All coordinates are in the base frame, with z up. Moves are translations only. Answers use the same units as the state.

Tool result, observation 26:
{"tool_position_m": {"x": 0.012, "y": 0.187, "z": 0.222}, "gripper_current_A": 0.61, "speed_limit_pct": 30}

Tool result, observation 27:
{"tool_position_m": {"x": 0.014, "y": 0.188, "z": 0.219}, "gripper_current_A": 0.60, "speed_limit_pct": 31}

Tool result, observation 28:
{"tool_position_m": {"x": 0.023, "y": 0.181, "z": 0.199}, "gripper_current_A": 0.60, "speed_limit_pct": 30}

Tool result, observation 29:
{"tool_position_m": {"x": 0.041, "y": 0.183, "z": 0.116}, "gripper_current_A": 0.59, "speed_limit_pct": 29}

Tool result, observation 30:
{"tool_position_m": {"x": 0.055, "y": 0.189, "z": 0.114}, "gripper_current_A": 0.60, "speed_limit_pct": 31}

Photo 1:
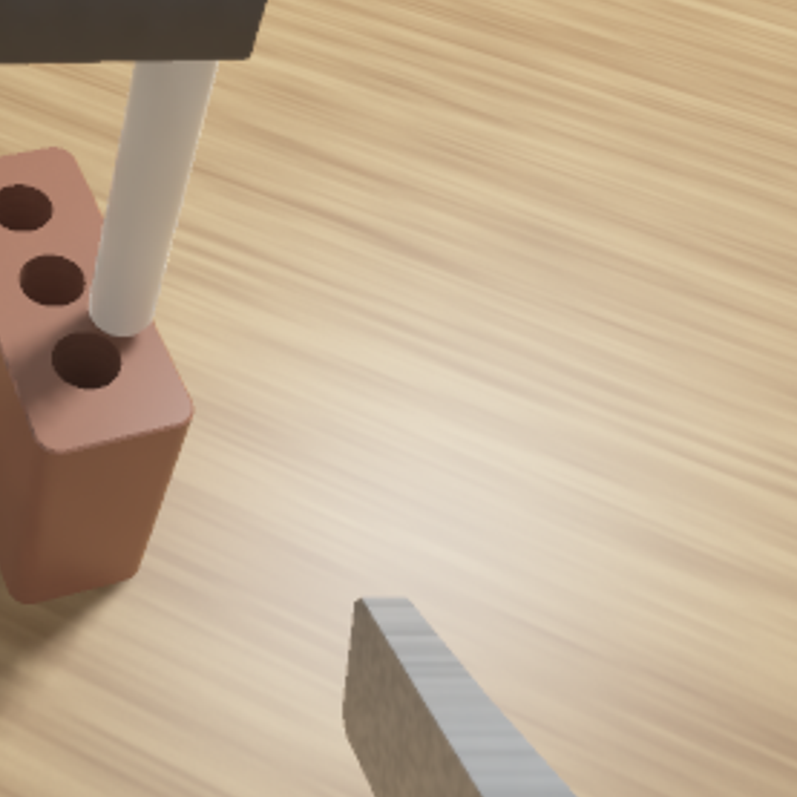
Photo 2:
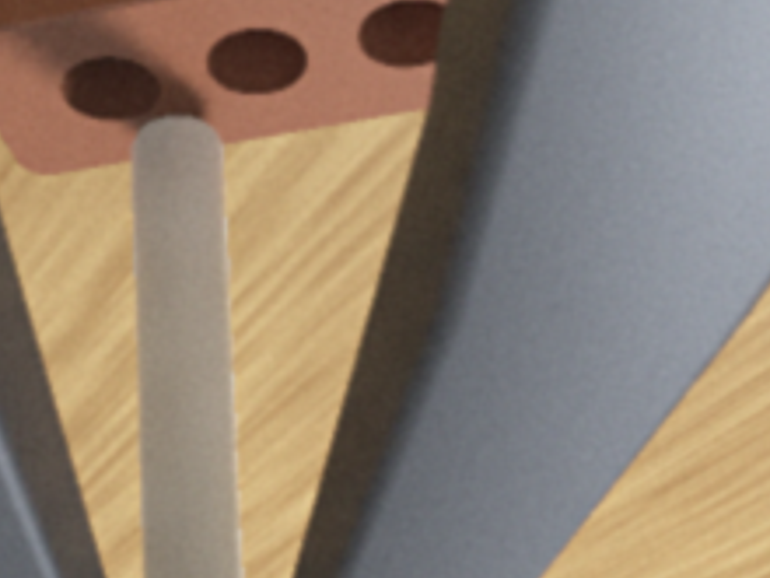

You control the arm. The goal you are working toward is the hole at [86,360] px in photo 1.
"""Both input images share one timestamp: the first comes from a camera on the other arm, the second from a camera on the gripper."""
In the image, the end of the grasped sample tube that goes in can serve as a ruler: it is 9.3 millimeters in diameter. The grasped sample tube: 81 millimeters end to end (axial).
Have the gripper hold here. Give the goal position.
{"x": 0.055, "y": 0.189, "z": 0.114}
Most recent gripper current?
0.60 A
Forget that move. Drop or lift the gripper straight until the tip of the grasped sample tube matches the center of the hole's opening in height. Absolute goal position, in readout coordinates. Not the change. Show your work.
Now at {"x": 0.055, "y": 0.189, "z": 0.114}
Move by {"x": 0.000, "y": 0.000, "z": -0.003}
x: 0.055 + 0.000 = 0.055
y: 0.189 + 0.000 = 0.189
z: 0.114 - 0.003 = 0.111
Answer: {"x": 0.055, "y": 0.189, "z": 0.111}
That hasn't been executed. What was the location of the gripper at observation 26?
{"x": 0.012, "y": 0.187, "z": 0.222}
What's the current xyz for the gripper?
{"x": 0.055, "y": 0.189, "z": 0.114}
